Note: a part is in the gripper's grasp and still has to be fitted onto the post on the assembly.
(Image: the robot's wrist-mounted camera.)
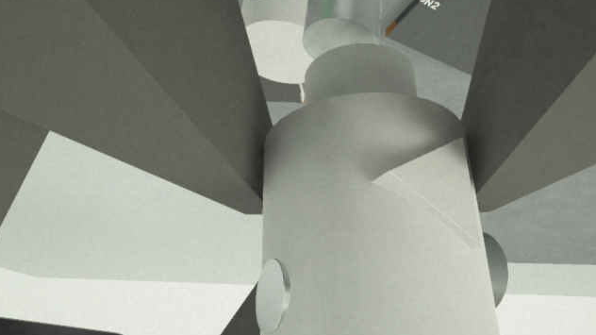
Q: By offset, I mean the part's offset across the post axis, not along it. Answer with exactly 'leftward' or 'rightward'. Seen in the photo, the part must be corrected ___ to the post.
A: leftward
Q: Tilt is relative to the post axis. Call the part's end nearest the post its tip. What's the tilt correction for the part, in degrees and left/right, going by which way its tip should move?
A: 7° right
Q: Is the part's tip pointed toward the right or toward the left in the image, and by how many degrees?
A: Toward the left, 7°
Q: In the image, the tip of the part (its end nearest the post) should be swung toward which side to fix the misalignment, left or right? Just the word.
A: right
